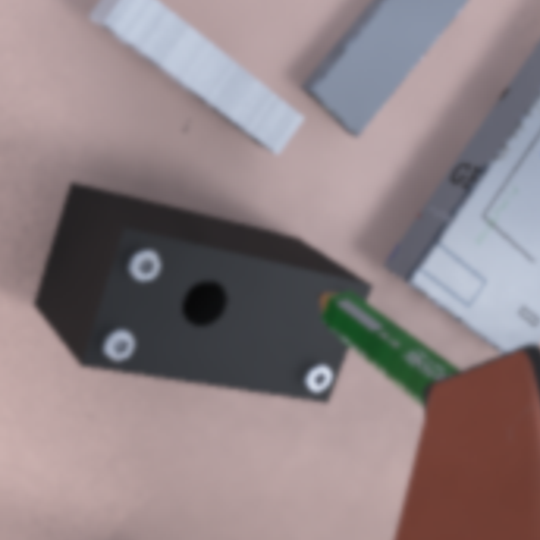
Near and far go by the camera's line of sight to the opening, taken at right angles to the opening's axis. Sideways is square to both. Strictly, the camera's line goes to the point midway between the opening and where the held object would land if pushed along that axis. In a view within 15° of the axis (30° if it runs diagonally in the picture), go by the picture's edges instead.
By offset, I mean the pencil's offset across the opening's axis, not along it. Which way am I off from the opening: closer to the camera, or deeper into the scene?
Deeper into the scene.
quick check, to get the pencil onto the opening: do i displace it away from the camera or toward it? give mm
toward the camera, 10 mm
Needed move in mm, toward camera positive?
10 mm
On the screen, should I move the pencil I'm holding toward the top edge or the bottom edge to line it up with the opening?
bottom
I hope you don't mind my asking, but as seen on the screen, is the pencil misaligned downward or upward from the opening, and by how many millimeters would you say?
Upward, 14 mm
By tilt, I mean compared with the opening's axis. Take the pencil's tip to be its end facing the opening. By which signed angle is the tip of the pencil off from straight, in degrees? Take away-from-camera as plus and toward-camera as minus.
+11°
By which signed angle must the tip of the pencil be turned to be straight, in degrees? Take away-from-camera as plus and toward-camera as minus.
-11°
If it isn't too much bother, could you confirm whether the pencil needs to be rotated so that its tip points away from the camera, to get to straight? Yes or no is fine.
No
